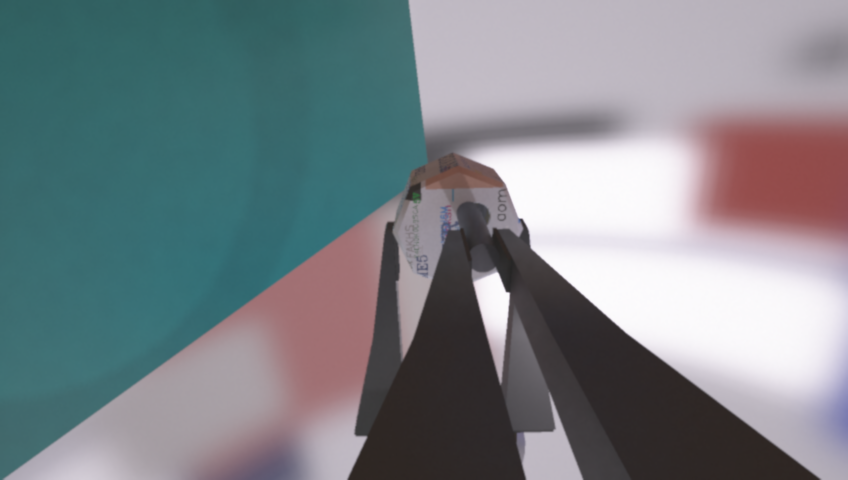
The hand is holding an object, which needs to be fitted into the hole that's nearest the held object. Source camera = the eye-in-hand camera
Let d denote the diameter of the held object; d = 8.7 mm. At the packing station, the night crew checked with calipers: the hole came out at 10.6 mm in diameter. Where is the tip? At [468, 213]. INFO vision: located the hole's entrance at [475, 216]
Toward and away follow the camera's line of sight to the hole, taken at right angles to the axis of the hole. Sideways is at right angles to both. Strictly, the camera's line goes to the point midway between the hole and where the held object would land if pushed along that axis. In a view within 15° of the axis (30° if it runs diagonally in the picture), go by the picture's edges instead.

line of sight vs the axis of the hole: 20°
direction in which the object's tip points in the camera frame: [-0.01, -0.37, 0.93]
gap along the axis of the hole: 0.2 mm
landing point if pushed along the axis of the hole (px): [468, 212]
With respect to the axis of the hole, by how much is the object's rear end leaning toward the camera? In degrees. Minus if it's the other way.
0
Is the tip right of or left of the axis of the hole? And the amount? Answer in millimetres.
left, 2.0 mm
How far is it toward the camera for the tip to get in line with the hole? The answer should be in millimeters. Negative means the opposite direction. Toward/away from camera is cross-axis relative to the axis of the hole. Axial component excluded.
-2.4
